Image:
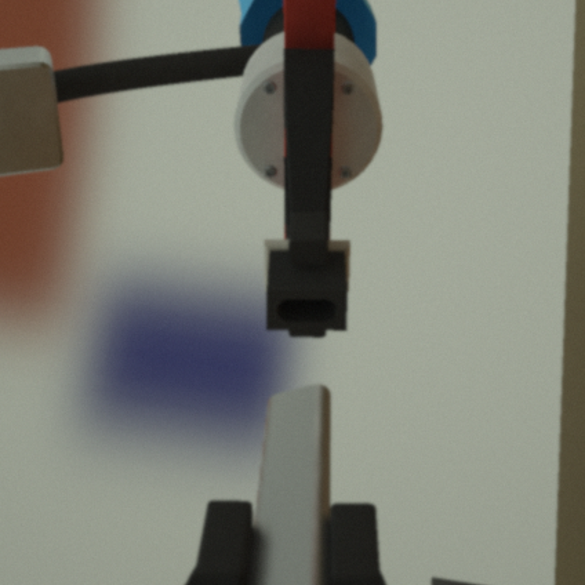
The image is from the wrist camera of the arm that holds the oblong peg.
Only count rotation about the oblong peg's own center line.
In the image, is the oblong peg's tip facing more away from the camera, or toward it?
Away

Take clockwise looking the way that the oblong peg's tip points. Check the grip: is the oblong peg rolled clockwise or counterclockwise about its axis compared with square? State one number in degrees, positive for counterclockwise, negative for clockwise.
18

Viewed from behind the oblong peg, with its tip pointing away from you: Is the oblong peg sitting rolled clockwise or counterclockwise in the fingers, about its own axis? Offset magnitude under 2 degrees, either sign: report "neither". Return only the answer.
Counterclockwise

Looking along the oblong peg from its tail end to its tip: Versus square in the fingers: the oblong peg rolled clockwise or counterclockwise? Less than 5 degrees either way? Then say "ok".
Counterclockwise
